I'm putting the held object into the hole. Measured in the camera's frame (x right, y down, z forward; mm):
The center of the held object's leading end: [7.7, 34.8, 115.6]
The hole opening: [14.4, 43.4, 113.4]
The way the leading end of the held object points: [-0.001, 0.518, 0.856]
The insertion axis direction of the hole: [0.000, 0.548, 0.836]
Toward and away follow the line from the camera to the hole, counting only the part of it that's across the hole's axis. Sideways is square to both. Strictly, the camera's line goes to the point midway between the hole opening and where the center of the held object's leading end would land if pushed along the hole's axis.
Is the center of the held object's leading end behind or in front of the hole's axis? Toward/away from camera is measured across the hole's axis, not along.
behind
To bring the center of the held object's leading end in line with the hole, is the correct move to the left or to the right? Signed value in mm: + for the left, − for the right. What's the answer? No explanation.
-9
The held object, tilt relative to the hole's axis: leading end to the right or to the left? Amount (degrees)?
0.8° left
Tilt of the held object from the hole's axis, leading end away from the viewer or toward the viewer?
away
